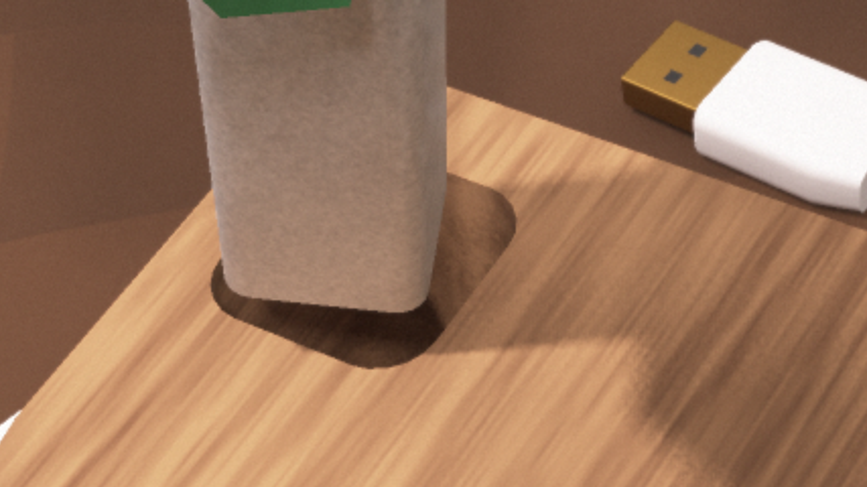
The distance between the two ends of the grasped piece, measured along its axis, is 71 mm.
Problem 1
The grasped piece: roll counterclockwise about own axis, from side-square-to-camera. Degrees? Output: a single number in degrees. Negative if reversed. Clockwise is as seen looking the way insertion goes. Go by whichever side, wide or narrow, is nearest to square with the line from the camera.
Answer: -12
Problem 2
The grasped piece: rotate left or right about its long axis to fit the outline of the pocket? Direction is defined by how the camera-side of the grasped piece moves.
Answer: Left
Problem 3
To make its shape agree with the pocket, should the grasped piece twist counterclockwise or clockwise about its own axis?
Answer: Clockwise
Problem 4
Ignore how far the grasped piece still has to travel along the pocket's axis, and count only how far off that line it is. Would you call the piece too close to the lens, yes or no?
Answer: Yes
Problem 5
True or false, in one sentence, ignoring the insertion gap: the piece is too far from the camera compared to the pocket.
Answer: False, it is not too far from the camera.
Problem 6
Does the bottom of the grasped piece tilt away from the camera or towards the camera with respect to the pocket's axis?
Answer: Away
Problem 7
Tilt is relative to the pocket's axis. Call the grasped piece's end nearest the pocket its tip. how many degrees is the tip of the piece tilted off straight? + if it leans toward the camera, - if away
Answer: -4°
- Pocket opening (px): [363, 251]
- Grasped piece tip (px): [337, 228]
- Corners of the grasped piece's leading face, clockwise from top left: [254, 143], [450, 164], [424, 317], [218, 295]
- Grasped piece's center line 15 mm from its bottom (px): [329, 108]
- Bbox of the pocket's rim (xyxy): [186, 129, 539, 385]
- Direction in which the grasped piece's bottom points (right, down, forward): [-0.05, 0.54, 0.84]
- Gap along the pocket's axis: 7.3 mm
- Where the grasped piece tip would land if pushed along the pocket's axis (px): [352, 283]
